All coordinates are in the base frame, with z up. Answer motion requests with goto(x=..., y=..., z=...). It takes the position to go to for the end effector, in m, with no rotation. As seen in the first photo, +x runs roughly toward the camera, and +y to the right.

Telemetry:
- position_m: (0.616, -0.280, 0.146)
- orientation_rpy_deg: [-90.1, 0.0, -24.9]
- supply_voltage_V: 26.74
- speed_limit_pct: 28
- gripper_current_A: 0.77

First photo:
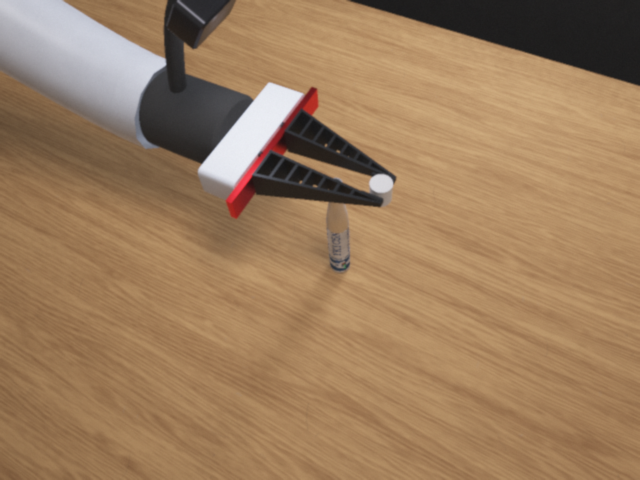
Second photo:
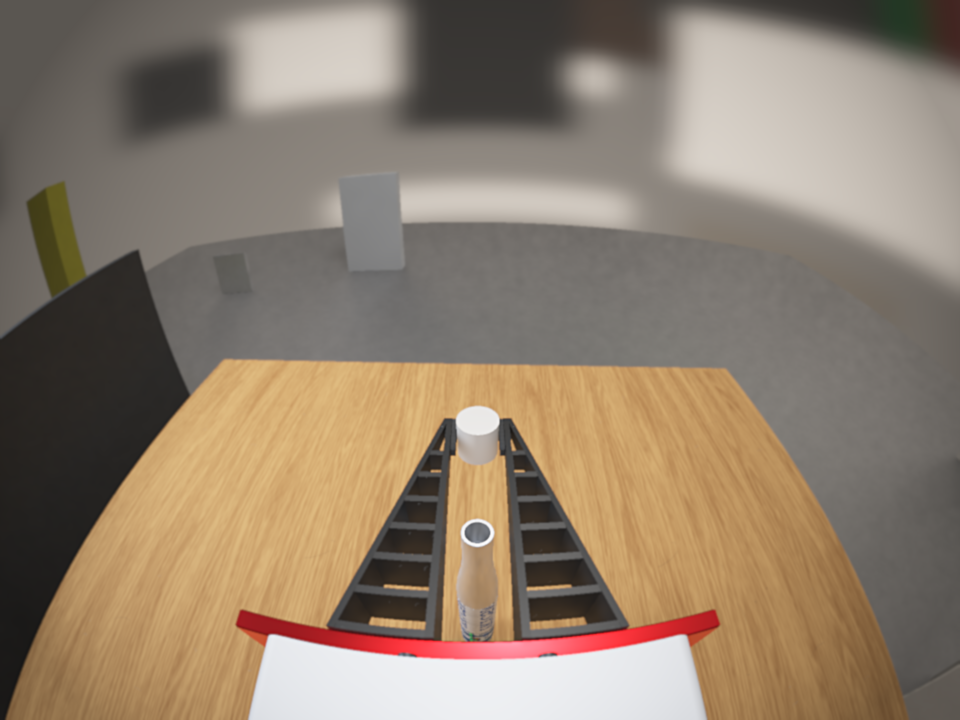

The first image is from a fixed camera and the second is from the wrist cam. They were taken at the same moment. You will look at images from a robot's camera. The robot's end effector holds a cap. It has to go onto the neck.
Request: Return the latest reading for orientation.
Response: [-90.1, 0.0, -24.9]
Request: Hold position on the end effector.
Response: goto(x=0.616, y=-0.280, z=0.146)
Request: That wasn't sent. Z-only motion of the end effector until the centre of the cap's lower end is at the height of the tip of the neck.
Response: goto(x=0.616, y=-0.280, z=0.142)
